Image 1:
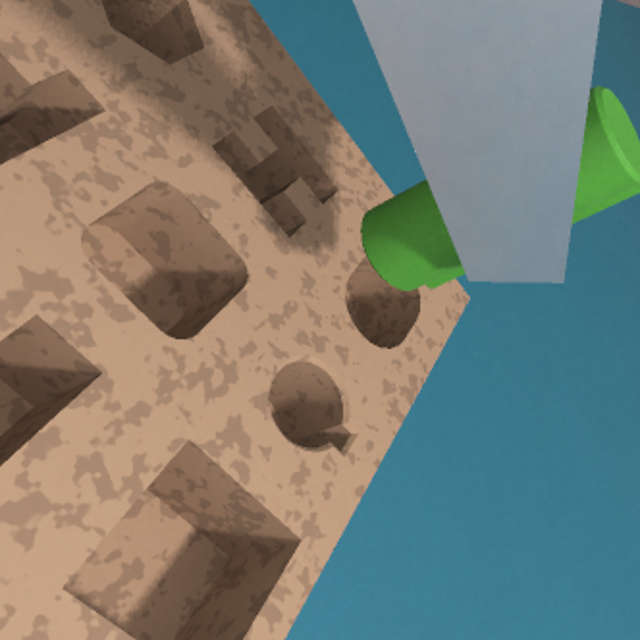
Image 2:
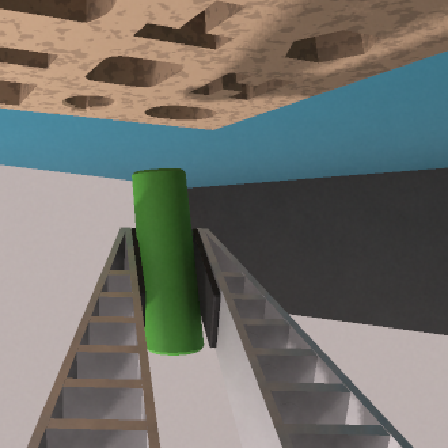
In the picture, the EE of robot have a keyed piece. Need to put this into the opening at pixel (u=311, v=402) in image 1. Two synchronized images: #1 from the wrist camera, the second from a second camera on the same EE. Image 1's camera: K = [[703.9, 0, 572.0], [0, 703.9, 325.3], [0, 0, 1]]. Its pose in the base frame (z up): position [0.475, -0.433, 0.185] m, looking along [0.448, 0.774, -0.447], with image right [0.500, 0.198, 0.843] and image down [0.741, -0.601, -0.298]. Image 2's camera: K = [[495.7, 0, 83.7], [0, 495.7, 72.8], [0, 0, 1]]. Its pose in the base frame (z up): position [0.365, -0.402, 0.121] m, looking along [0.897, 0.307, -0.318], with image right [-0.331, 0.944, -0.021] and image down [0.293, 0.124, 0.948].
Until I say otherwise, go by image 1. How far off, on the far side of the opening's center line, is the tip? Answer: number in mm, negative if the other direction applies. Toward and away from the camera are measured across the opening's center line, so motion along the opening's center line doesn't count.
10.9

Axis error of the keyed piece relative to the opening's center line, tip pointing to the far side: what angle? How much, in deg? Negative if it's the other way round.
-4

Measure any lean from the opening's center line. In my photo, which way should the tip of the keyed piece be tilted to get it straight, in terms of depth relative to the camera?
Away from the camera

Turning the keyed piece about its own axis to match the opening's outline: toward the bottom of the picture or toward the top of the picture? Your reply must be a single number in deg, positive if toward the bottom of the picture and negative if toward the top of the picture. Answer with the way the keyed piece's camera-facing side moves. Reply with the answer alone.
-20

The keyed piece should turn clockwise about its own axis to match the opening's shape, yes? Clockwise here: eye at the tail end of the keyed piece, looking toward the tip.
Yes
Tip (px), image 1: x=390, y=251
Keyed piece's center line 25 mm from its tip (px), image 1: x=497, y=196
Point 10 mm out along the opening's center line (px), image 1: x=347, y=389
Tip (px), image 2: x=158, y=171
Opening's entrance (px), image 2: x=89, y=103
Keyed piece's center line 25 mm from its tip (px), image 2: x=165, y=255
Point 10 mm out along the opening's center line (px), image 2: x=89, y=131
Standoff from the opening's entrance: 24.0 mm
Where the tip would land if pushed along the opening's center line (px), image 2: x=156, y=97
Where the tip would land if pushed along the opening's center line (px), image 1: x=304, y=291
